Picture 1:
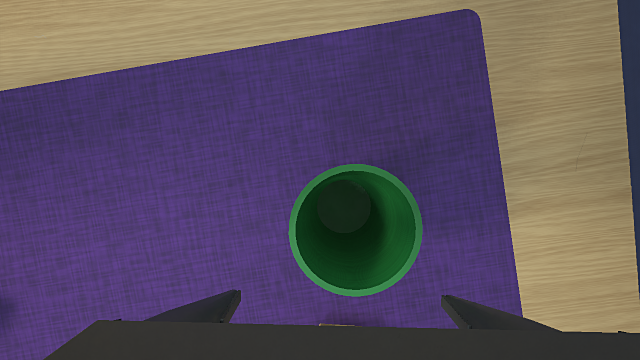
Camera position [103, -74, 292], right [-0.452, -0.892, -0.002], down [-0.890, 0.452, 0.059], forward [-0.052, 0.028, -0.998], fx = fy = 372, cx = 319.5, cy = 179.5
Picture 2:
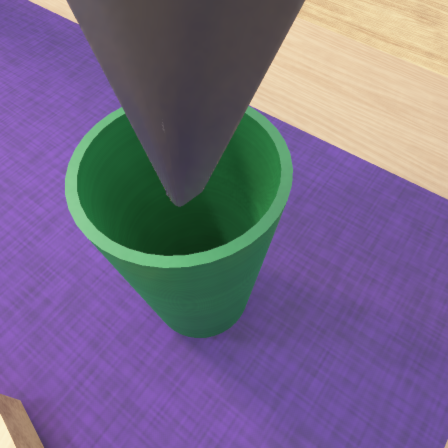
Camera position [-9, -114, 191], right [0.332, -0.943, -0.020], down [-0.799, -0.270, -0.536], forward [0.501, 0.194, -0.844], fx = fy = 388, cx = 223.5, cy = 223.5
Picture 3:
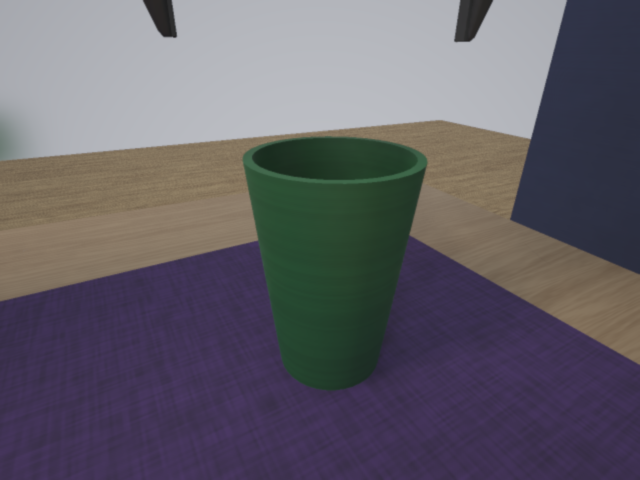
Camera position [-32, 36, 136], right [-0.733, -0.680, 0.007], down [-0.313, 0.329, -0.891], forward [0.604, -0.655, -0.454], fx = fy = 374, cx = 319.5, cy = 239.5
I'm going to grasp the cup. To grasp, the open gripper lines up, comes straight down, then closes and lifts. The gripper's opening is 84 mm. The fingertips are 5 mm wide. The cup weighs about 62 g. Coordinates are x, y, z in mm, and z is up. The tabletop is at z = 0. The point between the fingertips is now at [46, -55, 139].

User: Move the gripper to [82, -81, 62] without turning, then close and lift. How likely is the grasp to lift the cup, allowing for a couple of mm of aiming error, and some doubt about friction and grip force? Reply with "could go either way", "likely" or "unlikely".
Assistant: could go either way
